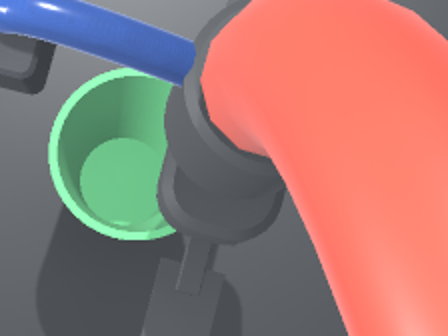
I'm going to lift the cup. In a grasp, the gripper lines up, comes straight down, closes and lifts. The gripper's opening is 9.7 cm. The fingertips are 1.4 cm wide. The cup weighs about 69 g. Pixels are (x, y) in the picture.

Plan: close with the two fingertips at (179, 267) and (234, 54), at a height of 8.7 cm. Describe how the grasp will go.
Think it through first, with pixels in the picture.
Way in: clear.
The fingers overlap it by 1.8 cm from their tips.
They meet a corner or a slope.
That's too steep for friction to hold.
Answer: It slips out as the fingers close.
